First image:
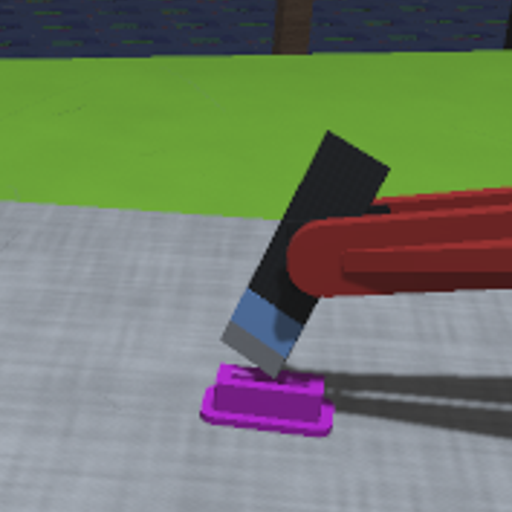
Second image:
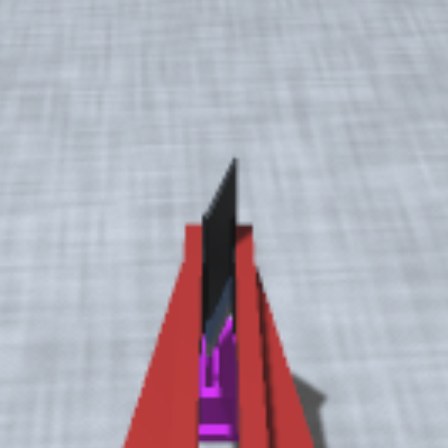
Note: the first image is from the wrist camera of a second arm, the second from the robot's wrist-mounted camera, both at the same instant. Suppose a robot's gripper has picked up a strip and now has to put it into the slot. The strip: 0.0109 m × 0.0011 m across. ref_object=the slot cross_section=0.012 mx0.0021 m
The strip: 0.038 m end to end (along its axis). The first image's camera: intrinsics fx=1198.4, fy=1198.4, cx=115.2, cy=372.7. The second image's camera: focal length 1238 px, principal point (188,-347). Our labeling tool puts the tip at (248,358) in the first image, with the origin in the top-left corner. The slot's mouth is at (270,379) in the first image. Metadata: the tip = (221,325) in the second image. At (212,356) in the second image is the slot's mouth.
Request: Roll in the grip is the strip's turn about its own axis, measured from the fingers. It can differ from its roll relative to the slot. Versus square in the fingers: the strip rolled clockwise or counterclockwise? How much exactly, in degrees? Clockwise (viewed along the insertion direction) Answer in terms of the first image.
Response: clockwise, 24°
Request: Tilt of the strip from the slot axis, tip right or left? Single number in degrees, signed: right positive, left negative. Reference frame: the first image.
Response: -20
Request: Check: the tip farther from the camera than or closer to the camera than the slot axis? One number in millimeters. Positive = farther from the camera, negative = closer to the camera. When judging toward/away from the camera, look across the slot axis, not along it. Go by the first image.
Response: 1.6
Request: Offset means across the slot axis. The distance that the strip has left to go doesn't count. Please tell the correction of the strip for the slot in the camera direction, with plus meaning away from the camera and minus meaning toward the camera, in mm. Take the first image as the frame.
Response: -1.6 mm
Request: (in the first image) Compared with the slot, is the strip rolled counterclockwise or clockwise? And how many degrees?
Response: clockwise, 24°
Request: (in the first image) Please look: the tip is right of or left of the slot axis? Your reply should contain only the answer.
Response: left
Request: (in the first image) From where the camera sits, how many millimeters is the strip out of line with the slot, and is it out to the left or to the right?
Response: 3.7 mm, to the left
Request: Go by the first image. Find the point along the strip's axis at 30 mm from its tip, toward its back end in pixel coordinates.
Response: (334,194)
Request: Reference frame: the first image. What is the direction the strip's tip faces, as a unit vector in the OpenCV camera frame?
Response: [-0.37, 0.79, 0.49]
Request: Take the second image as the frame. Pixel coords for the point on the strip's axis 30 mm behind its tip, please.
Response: (221,217)
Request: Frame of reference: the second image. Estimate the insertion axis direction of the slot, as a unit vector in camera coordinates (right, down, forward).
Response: [0.02, 0.98, 0.21]
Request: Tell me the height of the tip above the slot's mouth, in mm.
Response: 2.5 mm
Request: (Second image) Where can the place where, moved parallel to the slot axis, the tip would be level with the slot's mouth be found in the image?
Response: (221,338)
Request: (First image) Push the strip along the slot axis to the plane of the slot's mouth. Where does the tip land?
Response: (247,372)
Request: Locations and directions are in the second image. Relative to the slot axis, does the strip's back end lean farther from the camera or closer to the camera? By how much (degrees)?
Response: closer, 20°
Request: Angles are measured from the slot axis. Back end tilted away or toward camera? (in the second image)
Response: toward
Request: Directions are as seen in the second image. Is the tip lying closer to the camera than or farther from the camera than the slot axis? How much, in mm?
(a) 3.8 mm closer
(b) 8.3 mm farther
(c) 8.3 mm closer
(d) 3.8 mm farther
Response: d
